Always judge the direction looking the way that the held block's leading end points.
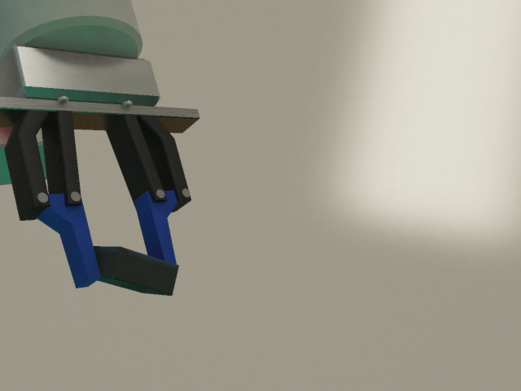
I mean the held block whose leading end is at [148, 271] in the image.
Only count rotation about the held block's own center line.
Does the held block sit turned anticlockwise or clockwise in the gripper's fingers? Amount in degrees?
anticlockwise, 19.8°
